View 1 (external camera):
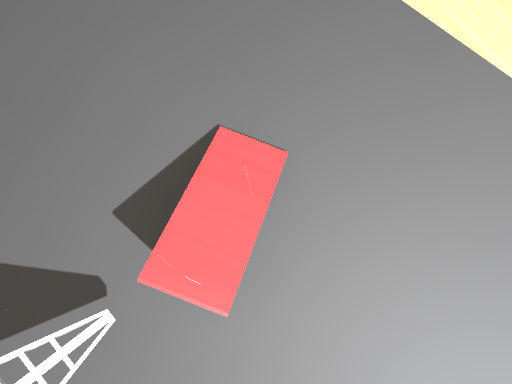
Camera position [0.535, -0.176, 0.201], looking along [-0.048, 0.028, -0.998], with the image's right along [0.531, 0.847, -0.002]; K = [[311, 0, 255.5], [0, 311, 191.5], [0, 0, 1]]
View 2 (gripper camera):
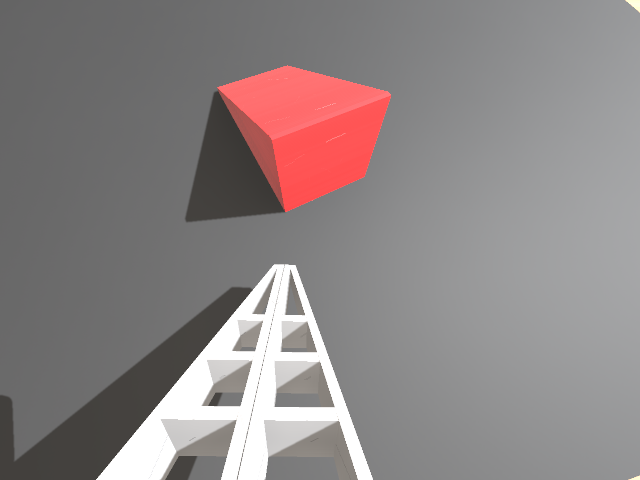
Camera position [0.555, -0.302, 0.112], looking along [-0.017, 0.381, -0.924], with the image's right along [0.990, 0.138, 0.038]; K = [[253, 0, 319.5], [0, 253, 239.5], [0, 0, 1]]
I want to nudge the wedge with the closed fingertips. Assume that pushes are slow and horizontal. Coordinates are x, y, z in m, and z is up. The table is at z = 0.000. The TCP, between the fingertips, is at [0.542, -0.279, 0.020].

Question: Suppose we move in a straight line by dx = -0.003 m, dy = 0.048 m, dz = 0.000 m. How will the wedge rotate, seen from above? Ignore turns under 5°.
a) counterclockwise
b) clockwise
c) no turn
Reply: c

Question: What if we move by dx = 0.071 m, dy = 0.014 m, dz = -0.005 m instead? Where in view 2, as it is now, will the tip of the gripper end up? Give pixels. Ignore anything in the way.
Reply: [464, 267]

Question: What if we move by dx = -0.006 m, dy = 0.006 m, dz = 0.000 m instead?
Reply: [271, 254]

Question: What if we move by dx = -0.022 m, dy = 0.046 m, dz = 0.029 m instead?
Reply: [239, 111]

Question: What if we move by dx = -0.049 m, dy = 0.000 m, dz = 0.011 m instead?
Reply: [136, 242]

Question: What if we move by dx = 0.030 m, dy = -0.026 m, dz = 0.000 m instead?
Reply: [359, 359]
